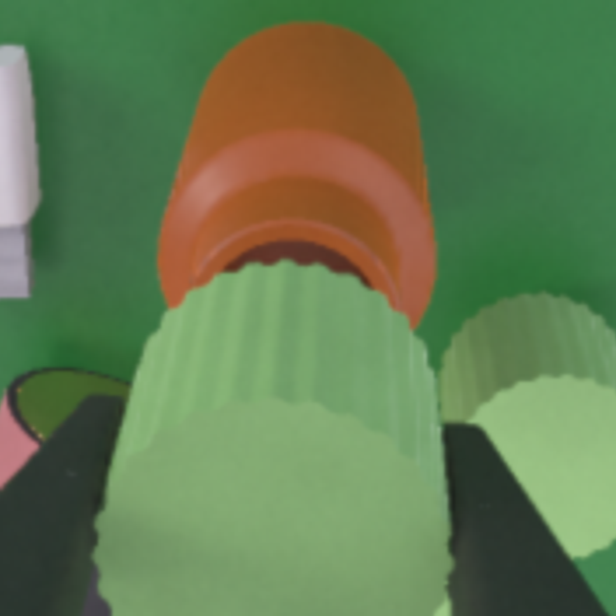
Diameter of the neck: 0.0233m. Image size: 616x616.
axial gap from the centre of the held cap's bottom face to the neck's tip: 20 mm
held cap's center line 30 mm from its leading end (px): (272, 556)
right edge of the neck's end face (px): (397, 332)
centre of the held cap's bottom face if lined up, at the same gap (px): (285, 403)
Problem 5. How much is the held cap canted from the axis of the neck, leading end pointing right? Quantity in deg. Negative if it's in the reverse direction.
0
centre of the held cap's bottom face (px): (285, 402)
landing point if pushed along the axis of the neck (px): (291, 324)
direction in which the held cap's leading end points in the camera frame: [0.03, -0.29, 0.96]
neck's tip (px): (291, 324)
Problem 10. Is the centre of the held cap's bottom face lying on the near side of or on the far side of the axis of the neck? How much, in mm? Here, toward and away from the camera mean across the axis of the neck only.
0 mm
